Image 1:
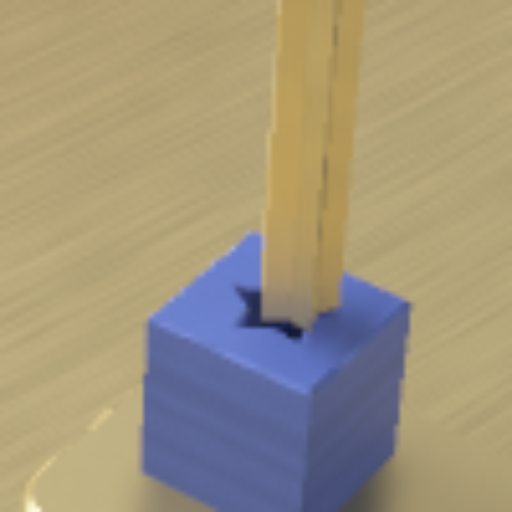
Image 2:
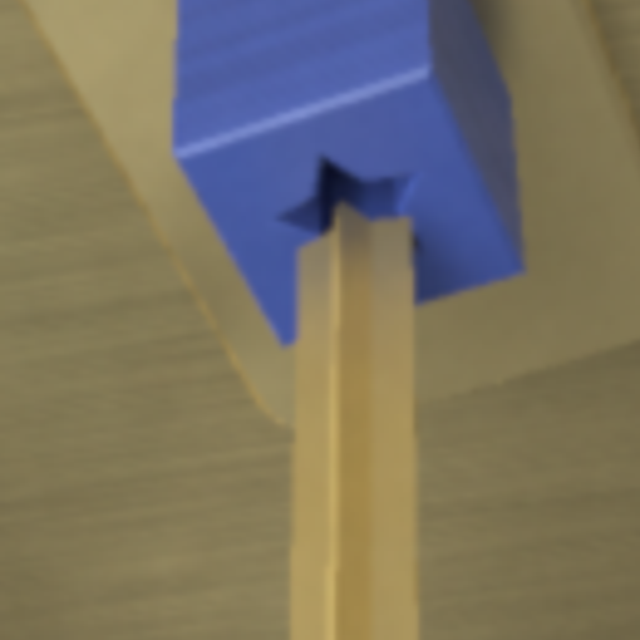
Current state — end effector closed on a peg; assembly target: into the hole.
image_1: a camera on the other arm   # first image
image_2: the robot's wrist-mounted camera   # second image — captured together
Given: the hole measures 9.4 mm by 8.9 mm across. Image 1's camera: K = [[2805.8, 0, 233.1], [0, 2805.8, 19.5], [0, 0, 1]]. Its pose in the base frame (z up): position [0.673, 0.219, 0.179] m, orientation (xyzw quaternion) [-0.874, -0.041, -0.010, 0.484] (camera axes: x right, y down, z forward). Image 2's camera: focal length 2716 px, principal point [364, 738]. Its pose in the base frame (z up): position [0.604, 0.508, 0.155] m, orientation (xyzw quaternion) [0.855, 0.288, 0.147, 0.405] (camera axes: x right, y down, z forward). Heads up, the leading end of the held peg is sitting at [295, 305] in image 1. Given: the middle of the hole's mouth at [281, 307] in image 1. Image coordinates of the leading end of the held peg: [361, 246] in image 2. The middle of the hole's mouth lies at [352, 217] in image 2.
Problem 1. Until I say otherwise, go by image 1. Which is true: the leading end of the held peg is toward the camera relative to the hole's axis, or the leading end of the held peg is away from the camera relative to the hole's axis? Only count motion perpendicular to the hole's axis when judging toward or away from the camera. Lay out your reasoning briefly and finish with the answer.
Image 1: tip at [295, 305], hole at [281, 307]
Image 2: tip at [361, 246], hole at [352, 217]
Let g be the gap along the axis, d the offset away from image 1's camera, and s the offset to the right in image 1
s ≈ 1.3 mm
In image 1 it looks 0.3 mm out along the axis: 0.79 g + 0.61 d = 0.3
In image 2 it looks 1.8 mm out along the axis: 0.65 g - 0.59 d + 0.48 s = 1.8
Solving: g = 1.0 mm, d = -0.9 mm
So: toward
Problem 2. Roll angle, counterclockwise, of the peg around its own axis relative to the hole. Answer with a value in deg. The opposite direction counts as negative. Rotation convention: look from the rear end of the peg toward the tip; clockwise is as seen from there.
-2
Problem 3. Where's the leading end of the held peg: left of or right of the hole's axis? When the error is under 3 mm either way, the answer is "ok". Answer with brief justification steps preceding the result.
Tip at [295, 305], hole at [281, 307]
Gap along the axis ≈ 1.0 mm
Pushed straight in, it lands at [294, 314]
Its miss has a component of 14.4 px right
Scale that way ≈ 11.09 px/mm
Offset = 14.4 / 11.09 = 1.3 mm
So: ok
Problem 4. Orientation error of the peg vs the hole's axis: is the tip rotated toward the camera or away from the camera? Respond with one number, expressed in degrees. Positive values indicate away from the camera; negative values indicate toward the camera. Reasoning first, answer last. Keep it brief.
If it were straight, the peg would be seen about 52° from end-on
It's seen about 51° from end-on
Its rear end leans 52 - 51 = 1° toward the camera, so its tip points away from the camera
So: 1
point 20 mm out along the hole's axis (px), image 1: [296, 124]
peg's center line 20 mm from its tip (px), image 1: [309, 123]
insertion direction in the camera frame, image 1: [-0.06, 0.85, 0.53]
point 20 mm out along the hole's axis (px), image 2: [357, 444]
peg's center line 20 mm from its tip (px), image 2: [360, 476]
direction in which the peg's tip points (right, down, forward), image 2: [0.00, -0.78, 0.62]
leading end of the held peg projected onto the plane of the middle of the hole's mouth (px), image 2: [361, 235]
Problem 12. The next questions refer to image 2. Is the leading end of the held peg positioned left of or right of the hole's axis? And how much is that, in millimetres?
0.5 mm right
